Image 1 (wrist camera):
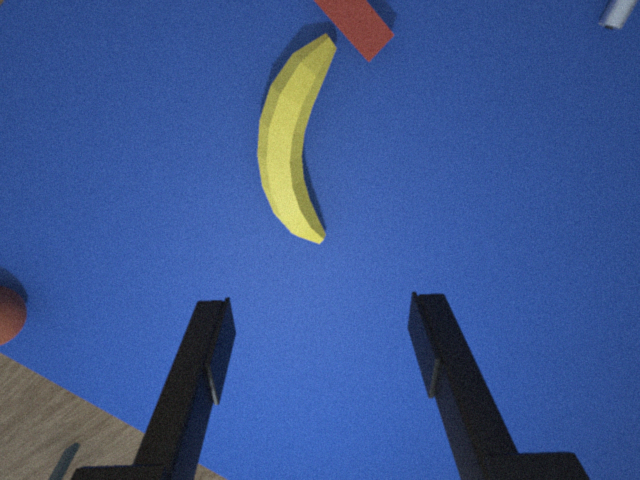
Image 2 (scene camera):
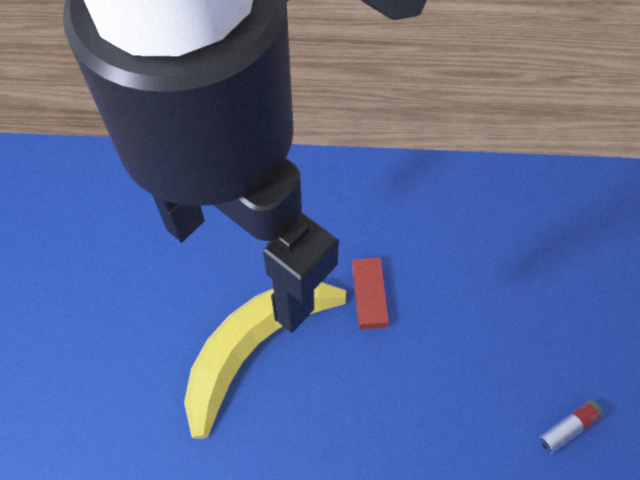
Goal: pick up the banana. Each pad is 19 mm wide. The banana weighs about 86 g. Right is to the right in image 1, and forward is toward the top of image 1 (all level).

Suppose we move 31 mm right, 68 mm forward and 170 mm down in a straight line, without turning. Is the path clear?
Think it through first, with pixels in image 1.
Path of the gripper's tip: (321, 312) to (362, 70)
Height above the table: 179 mm to 8 mm
After 165 mm, a finger hits the banana at (290, 100).
Answer: No.
